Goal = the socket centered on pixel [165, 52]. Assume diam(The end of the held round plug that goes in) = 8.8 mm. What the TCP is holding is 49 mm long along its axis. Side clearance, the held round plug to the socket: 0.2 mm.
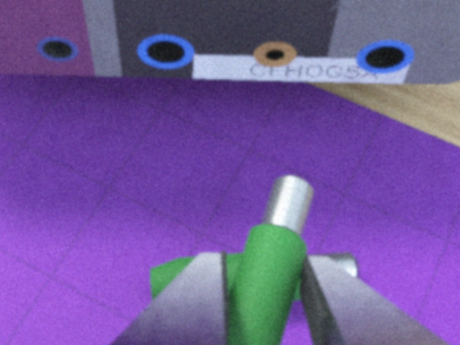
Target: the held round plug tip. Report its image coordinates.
[295, 183]

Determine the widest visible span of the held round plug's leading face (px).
30 px

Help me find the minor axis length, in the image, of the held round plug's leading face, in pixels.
15 px

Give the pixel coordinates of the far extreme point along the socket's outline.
[166, 63]

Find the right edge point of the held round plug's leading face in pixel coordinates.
[309, 187]

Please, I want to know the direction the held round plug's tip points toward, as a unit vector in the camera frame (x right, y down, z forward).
[0.33, -0.74, 0.58]

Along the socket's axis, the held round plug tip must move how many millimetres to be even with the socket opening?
34 mm

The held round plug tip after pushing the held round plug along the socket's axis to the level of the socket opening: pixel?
[289, 51]

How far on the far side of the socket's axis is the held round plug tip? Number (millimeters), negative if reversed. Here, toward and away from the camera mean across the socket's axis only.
-1

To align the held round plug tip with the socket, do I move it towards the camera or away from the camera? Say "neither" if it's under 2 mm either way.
neither

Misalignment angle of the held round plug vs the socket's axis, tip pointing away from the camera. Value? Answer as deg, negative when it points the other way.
+4

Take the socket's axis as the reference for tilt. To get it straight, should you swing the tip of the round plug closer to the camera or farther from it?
closer

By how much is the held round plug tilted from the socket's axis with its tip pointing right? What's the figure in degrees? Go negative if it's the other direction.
+17

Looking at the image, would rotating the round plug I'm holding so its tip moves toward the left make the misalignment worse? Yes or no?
No
